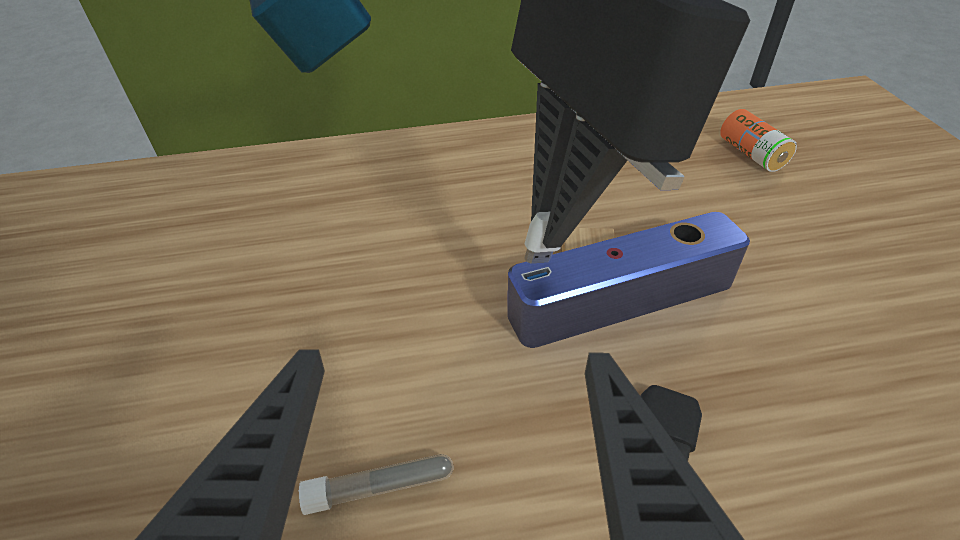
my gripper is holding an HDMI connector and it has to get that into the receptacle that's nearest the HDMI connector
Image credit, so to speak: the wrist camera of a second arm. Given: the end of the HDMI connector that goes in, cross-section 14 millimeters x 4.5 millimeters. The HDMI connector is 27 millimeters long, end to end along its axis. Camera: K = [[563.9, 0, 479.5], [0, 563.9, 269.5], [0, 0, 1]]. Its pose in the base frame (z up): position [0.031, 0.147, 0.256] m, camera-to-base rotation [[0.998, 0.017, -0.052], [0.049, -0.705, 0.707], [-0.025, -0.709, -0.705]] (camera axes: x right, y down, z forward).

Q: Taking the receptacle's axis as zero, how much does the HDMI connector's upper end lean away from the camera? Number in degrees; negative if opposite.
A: 9
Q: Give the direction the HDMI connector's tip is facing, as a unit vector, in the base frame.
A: [-0.20, -0.14, -0.97]
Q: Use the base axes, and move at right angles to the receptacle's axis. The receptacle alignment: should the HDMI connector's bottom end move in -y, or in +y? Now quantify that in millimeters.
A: 0.2 mm -y
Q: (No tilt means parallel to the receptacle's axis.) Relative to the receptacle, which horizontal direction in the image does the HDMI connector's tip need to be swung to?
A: Right
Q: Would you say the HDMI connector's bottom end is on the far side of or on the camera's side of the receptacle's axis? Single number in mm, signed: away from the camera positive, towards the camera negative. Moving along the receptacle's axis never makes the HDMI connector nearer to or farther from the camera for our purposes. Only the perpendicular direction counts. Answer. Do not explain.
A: 0.2
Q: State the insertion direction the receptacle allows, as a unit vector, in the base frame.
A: [0.00, 0.00, -1.00]
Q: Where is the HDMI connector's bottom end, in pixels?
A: (538, 260)
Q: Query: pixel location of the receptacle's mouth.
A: (537, 274)
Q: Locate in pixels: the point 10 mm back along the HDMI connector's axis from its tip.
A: (542, 244)
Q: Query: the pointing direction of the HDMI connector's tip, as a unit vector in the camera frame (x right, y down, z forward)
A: [-0.18, 0.78, 0.59]
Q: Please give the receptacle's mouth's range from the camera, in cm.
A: 29.8 cm
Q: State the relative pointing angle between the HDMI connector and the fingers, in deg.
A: 0
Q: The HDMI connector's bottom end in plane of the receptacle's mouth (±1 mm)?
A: No
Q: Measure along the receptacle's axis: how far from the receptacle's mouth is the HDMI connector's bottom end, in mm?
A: 9.9 mm
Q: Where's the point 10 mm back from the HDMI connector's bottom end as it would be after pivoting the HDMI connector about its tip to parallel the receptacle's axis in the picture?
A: (538, 246)
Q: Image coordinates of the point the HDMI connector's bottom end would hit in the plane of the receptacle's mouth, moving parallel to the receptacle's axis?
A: (537, 274)
